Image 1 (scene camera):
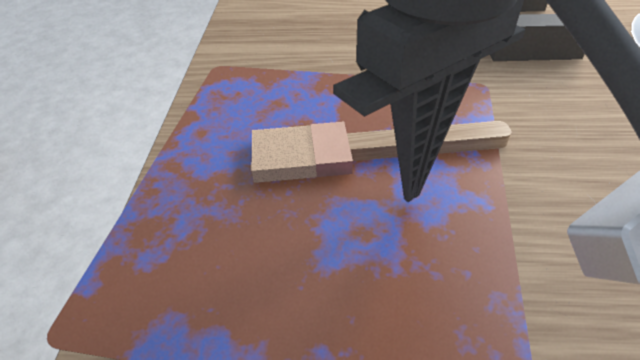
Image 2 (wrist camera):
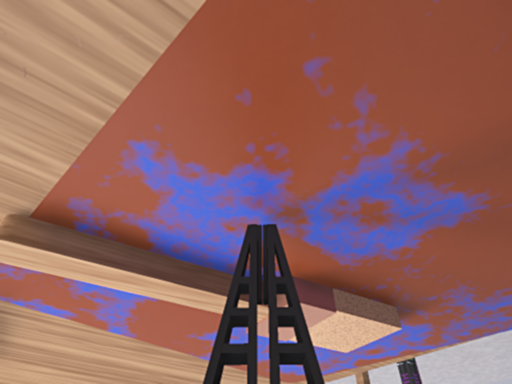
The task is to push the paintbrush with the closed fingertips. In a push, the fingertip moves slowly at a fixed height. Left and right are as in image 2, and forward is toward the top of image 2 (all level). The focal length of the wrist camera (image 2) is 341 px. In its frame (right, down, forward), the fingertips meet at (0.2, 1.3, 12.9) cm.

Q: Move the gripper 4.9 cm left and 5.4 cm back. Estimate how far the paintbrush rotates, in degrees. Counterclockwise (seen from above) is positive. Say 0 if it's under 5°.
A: 18
